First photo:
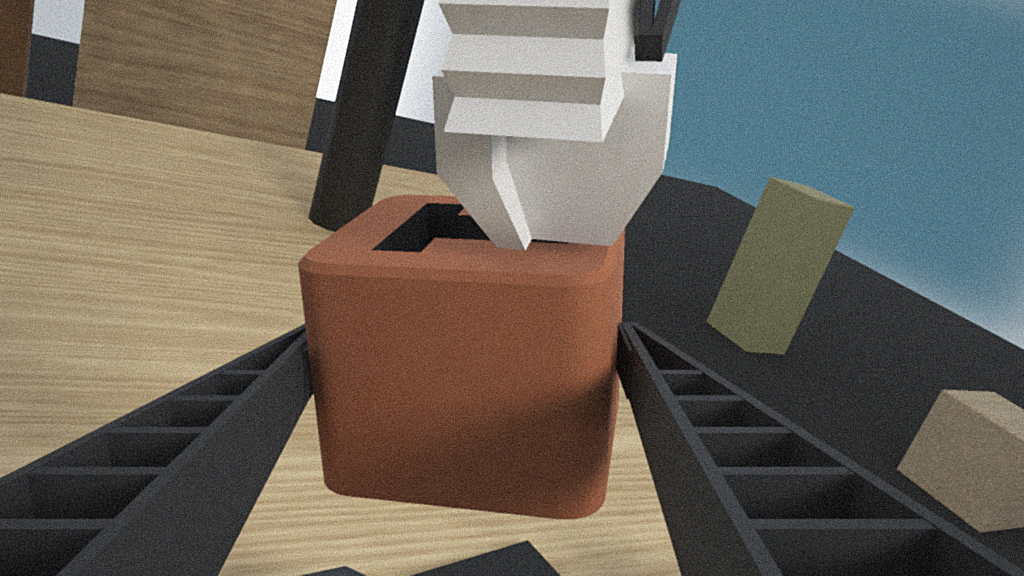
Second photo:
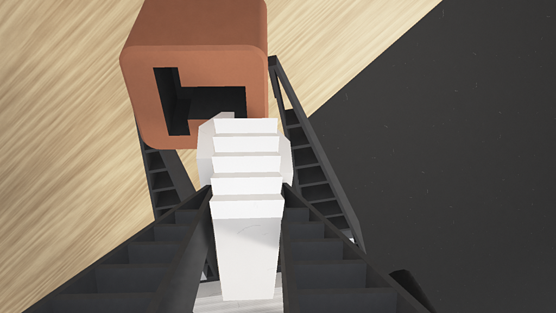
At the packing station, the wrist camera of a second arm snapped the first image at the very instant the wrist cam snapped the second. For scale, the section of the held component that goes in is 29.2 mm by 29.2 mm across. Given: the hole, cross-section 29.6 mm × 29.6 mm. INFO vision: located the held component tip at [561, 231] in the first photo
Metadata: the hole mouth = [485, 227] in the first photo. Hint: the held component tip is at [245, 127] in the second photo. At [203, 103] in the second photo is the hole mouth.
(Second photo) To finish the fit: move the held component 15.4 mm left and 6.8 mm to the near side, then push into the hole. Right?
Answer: No. Swing the held component's tail end 3° left and 6° to the near side, pivoting on its tip. Turn it 2° counterclockwise, as seen from its tail end. Then make that move, and guide it straight in.
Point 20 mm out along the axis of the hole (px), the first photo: [482, 106]
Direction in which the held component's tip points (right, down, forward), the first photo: [0.00, 0.89, 0.46]
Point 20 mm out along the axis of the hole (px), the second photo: [197, 142]
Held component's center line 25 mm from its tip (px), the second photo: [246, 184]
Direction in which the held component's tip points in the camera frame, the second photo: [-0.06, -0.77, 0.63]
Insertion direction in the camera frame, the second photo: [-0.02, -0.70, 0.71]
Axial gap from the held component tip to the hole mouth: 2.6 mm
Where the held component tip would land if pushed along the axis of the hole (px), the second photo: [245, 123]
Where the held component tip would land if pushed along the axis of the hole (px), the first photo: [561, 247]

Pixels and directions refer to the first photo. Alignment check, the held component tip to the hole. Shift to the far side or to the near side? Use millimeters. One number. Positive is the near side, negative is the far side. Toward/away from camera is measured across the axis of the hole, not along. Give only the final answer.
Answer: -11.6

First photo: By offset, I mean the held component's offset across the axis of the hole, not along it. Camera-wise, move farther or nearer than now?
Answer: Farther
